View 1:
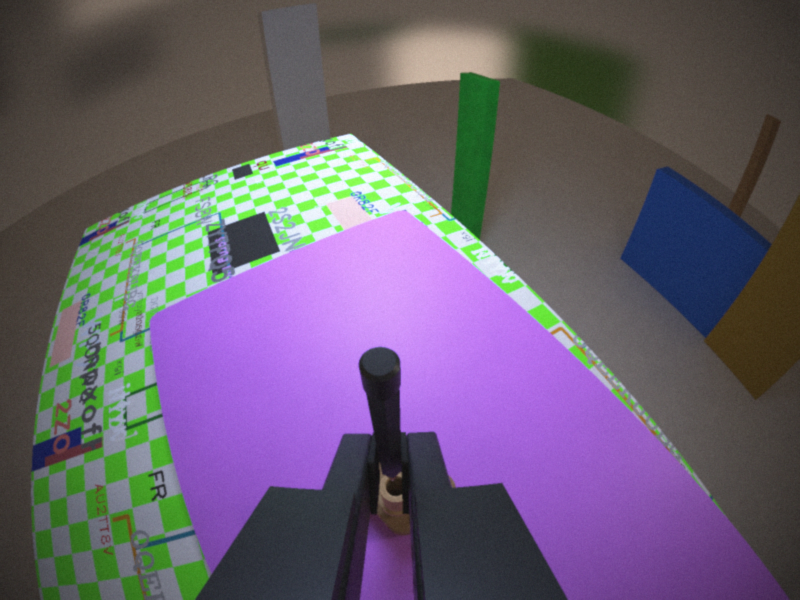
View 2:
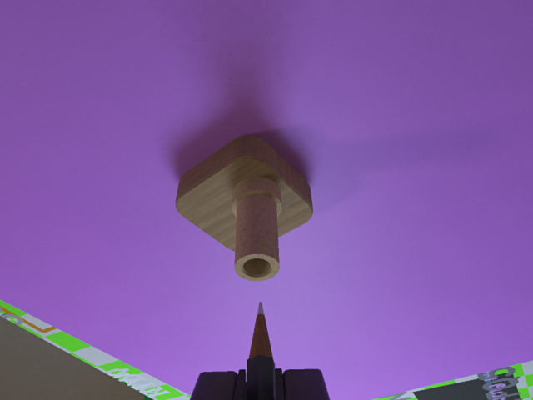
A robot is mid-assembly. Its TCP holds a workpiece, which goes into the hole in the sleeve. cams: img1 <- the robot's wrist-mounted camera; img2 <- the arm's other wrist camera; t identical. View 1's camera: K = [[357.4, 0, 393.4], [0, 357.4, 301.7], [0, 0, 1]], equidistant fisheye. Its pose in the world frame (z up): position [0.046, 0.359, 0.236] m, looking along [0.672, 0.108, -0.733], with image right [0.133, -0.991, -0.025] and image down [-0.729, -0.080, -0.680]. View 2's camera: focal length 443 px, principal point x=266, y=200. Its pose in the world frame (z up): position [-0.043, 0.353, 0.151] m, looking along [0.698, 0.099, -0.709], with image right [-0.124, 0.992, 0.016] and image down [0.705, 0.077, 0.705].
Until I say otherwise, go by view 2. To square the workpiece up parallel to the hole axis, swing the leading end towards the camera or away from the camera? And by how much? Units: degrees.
0°

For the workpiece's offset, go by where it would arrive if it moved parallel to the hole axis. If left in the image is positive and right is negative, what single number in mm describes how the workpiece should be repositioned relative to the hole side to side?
+1.2 mm

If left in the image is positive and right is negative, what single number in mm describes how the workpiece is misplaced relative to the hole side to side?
-1.2 mm
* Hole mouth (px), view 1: x=395, y=486
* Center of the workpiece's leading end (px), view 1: x=392, y=480
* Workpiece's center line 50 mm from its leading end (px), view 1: x=388, y=444
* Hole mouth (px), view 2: x=257, y=268
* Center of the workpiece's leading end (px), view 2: x=260, y=302
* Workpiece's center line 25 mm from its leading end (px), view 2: x=261, y=374
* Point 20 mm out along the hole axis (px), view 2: x=257, y=316
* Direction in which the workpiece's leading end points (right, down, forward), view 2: [-0.02, -0.70, 0.71]
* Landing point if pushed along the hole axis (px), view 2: x=260, y=267
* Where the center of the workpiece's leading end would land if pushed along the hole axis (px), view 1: x=393, y=486
